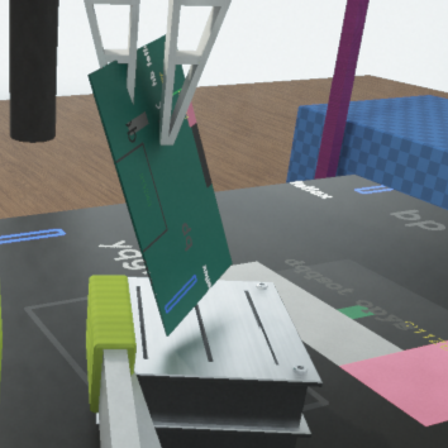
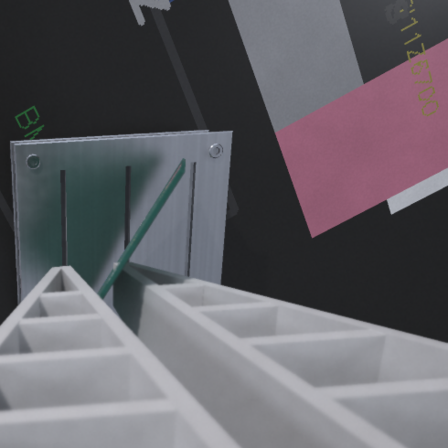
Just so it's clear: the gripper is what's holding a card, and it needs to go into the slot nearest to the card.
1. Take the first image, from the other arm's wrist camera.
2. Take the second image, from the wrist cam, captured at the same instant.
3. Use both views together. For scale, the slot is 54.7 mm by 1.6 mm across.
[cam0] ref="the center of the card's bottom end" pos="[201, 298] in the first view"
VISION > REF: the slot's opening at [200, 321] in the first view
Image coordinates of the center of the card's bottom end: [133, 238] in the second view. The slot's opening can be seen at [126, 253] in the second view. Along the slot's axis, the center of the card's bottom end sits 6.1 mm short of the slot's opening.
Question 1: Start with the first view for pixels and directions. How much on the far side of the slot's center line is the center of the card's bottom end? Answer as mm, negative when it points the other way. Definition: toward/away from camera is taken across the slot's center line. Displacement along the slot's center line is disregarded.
6

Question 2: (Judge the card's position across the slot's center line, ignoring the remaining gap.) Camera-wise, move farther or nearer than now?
Nearer
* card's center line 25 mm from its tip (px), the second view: [126, 251]
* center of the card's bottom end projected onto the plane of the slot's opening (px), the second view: [128, 234]

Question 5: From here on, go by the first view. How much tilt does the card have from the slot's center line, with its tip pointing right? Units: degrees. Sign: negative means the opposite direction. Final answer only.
20

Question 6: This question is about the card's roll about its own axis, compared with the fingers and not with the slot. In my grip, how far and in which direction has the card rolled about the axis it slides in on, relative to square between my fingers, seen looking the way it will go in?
32° clockwise

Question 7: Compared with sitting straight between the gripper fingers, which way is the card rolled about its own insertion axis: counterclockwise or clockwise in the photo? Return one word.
clockwise
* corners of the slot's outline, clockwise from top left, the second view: [125, 168], [131, 168], [127, 330], [123, 330]
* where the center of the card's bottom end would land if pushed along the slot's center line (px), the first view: [199, 313]
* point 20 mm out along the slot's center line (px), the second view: [144, 268]
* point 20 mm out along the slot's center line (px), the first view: [206, 268]
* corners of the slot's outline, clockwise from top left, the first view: [189, 288], [194, 289], [213, 361], [208, 360]
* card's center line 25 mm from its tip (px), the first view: [183, 232]

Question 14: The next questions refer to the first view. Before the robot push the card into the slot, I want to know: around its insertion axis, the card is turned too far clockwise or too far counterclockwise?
Too far clockwise

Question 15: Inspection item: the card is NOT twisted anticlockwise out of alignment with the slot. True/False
True

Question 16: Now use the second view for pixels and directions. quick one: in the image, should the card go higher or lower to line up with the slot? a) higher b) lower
b
